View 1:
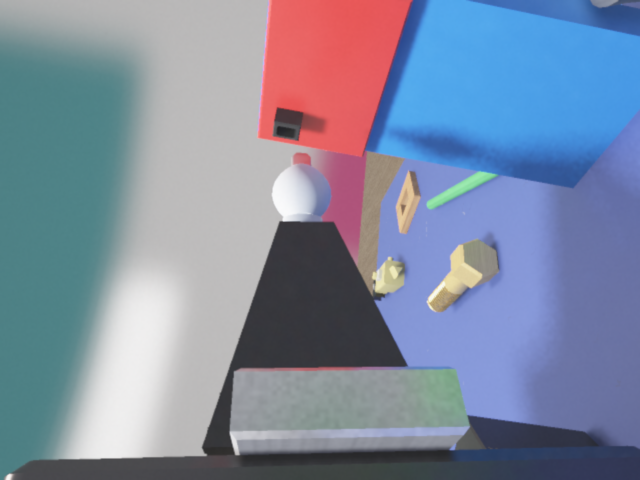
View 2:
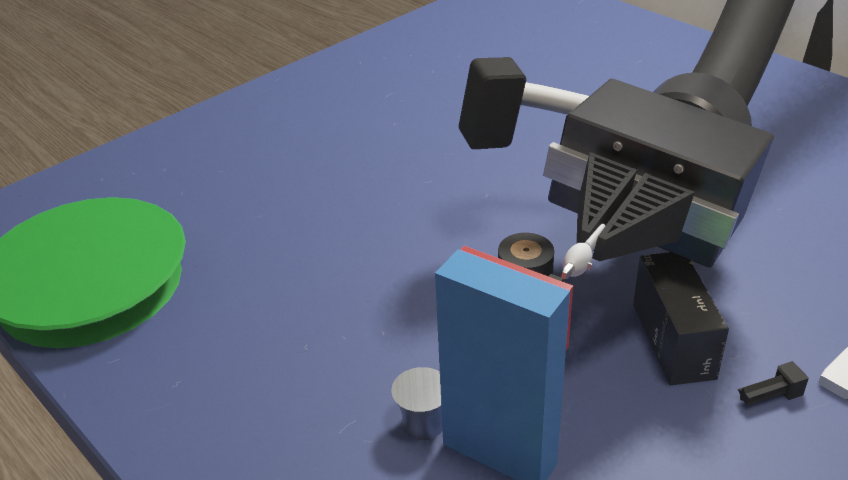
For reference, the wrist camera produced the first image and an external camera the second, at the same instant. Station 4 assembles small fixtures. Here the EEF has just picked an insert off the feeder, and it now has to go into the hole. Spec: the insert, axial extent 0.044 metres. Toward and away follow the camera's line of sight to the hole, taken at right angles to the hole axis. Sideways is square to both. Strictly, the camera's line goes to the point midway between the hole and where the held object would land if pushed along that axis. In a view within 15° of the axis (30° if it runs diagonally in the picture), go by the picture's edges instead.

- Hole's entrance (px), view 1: (286, 132)
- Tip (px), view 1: (300, 155)
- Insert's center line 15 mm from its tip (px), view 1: (301, 191)
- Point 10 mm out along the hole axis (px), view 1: (282, 153)
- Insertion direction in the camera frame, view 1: [0.08, -0.77, 0.63]
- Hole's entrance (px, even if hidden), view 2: (556, 282)
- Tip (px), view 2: (563, 275)
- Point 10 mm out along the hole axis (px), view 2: (566, 270)
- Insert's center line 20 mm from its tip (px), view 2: (581, 255)
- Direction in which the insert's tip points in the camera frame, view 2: [-0.53, 0.45, -0.72]
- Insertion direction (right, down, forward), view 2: [-0.55, 0.54, -0.64]
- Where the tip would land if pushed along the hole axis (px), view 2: (551, 290)
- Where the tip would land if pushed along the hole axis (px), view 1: (304, 129)
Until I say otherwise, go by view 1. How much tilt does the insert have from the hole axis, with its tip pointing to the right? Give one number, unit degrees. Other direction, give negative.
-7
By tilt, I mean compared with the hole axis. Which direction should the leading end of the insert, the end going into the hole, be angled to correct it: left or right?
right
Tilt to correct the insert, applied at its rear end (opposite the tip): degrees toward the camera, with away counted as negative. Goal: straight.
-2°
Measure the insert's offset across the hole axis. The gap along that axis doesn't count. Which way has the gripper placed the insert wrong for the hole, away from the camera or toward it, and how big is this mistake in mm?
Toward the camera, 2.3 mm.
